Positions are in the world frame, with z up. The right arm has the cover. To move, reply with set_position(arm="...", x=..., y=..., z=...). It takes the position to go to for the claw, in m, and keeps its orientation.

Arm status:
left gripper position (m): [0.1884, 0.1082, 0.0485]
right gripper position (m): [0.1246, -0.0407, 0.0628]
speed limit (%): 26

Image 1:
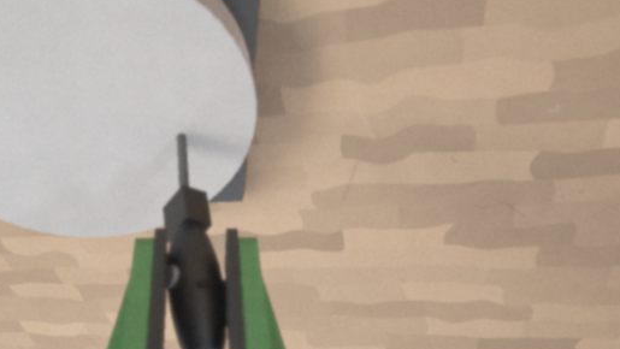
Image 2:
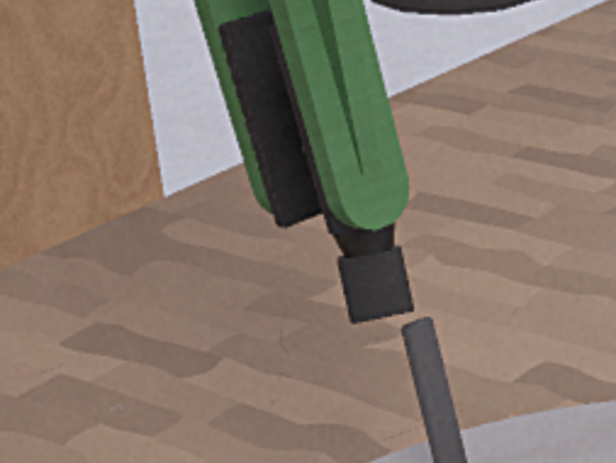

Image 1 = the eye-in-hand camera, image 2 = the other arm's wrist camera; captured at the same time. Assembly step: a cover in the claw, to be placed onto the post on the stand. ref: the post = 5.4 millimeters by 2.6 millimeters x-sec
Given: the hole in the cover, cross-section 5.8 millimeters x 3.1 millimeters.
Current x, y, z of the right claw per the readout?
[0.1246, -0.0407, 0.0628]
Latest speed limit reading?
26%
